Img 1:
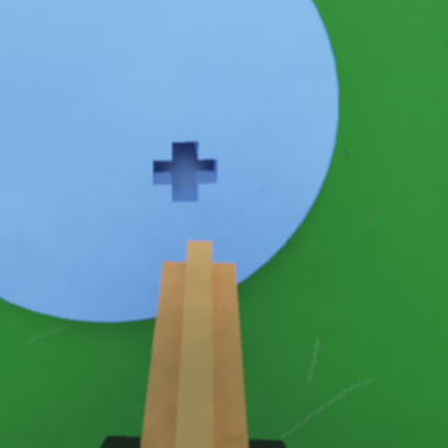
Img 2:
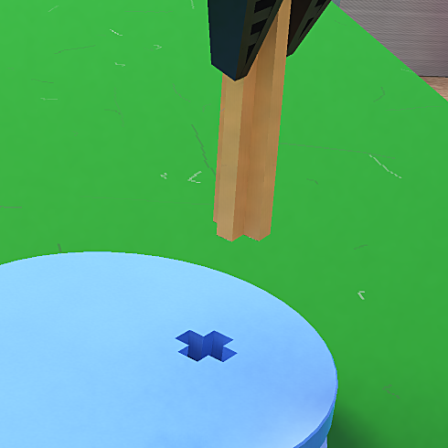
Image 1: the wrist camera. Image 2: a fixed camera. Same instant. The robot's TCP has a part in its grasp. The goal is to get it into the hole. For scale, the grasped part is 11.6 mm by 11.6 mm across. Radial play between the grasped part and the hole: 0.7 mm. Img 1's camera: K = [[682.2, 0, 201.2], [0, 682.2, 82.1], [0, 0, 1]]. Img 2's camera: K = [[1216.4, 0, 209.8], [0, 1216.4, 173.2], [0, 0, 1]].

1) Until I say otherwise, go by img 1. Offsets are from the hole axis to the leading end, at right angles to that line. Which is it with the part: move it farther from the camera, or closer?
Move it closer to the camera, 5 mm.
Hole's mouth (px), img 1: x=185, y=172
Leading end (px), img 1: x=198, y=272
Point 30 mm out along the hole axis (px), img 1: x=197, y=246
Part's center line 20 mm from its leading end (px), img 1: x=196, y=353
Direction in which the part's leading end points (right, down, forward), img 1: [0.01, -0.28, 0.96]
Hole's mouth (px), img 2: x=206, y=345
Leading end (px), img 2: x=241, y=228
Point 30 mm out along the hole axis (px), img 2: x=222, y=219
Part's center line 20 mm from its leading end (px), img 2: x=248, y=139
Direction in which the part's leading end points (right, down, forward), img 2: [-0.05, 0.88, 0.46]
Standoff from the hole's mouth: 30 mm
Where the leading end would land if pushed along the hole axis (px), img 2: x=224, y=354
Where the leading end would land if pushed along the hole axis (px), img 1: x=186, y=193
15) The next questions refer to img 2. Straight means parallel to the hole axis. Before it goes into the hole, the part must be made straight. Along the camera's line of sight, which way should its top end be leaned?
Away from the camera
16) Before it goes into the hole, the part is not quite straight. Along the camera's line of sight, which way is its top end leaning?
Toward the camera
